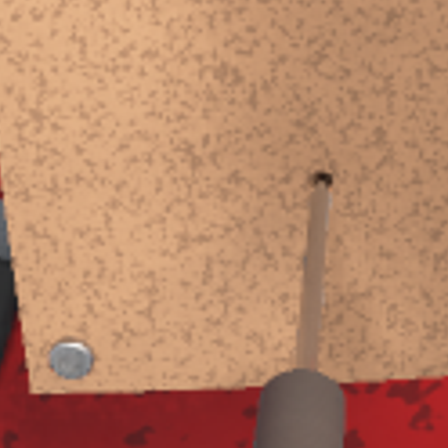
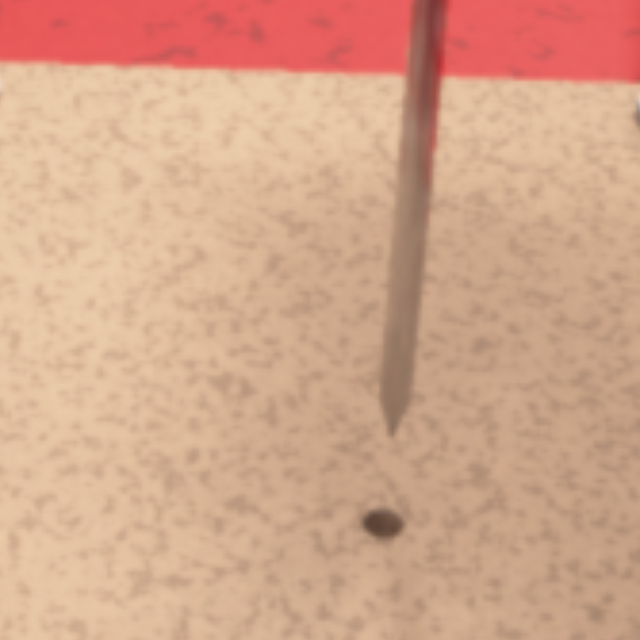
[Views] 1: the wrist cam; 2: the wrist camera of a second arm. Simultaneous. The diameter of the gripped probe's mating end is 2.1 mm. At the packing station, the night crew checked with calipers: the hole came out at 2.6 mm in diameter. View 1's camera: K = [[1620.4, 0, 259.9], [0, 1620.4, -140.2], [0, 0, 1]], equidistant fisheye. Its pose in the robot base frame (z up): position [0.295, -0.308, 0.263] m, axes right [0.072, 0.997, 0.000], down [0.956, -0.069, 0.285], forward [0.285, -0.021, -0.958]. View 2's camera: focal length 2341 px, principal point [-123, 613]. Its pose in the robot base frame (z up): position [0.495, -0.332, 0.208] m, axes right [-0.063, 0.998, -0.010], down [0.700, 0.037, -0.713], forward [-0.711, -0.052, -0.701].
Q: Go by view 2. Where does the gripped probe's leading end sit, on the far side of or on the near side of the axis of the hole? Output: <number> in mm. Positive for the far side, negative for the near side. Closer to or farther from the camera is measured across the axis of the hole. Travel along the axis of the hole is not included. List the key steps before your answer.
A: View 2: tip at [391, 435], hole at [382, 523]
View 1: tip at [321, 181], hole at [320, 183]
Let g be the gap along the axis, d the offset away from view 2's camera, and s the offset to the right in view 2
s ≈ -0.5 mm
In view 2 it looks 5.7 mm out along the axis: 0.75 g + 0.66 d = 5.7
In view 1 it looks -0.1 mm out along the axis: 0.47 g - 0.86 d + 0.19 s = -0.1
Solving: g = 5.1 mm, d = 2.8 mm
Answer: 2.8
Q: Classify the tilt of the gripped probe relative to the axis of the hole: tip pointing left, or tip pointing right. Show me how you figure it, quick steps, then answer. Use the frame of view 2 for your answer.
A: Tip at [391, 435]
20 mm back along its center line: [415, 174]
If it were straight, that would be at [440, 175]
The difference has a component of 25.1 px left
At about 17.36 px/mm, that's 25.1 / 17.36 = 1.4 mm
Its back end leans asin(1.4 / 20) = 4° that way, so its tip points right
Answer: right
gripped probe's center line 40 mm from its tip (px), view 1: [302, 399]
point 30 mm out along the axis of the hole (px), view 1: [331, 330]
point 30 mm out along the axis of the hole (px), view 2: [457, 130]
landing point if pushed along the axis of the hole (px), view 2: [380, 494]
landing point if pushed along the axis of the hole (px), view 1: [320, 160]
